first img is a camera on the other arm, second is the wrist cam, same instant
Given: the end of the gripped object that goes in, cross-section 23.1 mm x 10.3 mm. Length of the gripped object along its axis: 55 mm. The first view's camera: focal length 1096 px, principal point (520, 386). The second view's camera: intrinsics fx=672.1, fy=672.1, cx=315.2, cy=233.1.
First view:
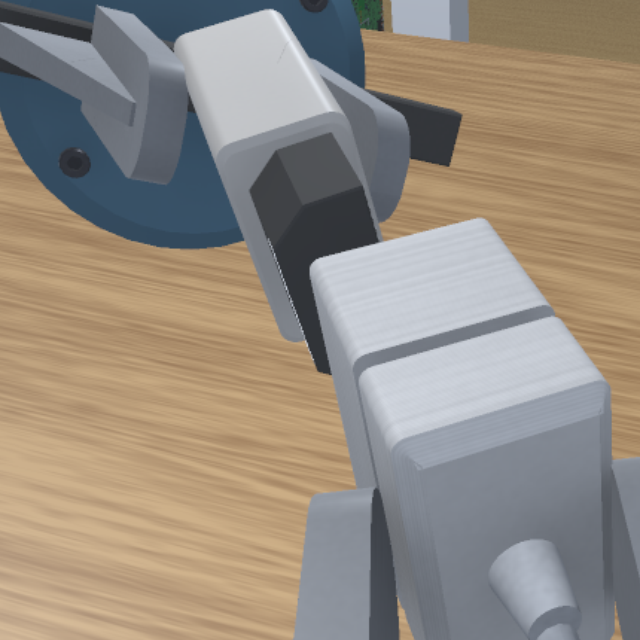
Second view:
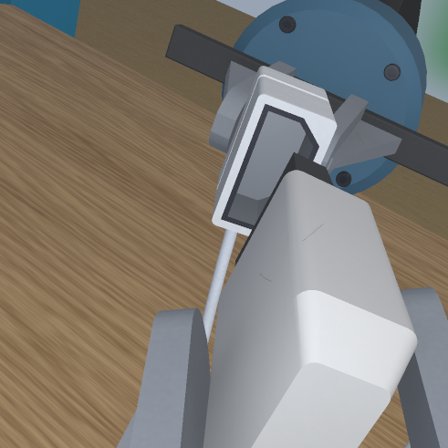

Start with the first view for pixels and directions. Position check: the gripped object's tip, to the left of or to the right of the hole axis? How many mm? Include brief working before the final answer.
Tip at (344, 297), hole at (420, 371)
Gap along the axis ≈ 16.7 mm
Pushed straight in, it lands at (387, 389)
Its miss has a component of 37.3 px to the left
Scale that way ≈ 10.83 px/mm
Offset = 37.3 / 10.83 = 3.4 mm
Answer: Left, 3.4 mm

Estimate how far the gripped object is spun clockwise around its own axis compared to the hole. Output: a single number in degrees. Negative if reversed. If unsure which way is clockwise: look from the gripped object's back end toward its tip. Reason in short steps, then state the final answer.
Across its tip, its midline runs from (296, 314) to (390, 281)
Matched to the hole, that would run from (295, 310) to (391, 285)
So it's rolled about 6° clockwise
Answer: 6

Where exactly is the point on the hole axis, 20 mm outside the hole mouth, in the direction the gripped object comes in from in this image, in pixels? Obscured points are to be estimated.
(365, 266)

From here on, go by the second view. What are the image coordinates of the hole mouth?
(272, 174)

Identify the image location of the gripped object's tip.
(289, 219)

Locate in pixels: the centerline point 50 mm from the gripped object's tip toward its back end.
(306, 408)

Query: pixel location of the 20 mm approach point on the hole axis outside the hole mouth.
(274, 216)

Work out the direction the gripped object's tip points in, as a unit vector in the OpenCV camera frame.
[-0.07, -0.44, 0.90]

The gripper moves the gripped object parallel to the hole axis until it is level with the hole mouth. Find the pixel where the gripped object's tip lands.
(286, 184)
